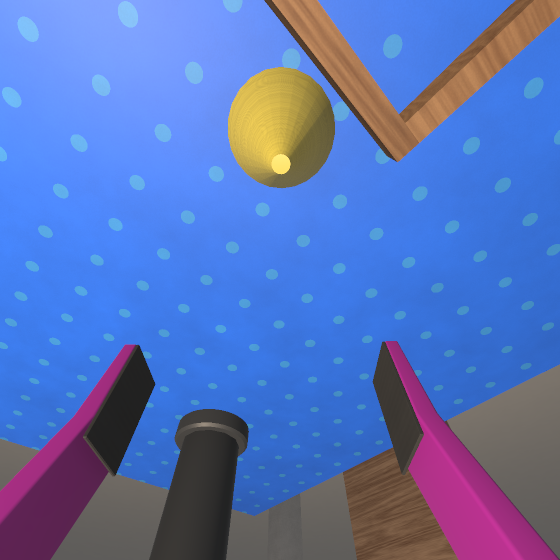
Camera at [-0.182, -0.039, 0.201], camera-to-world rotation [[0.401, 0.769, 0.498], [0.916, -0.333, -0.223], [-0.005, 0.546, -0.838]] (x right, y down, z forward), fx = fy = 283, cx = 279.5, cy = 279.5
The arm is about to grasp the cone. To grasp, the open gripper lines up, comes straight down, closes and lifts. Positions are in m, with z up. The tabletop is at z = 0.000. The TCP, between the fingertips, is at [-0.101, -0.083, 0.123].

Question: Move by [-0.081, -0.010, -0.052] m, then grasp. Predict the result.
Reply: A finger hits the cone on the way in.

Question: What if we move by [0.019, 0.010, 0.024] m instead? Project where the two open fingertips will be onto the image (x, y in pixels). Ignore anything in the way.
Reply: [175, 442] and [434, 441]

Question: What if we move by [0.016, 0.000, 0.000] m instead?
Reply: [170, 387] and [385, 385]

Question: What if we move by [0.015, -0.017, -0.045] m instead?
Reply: [171, 326] and [331, 324]
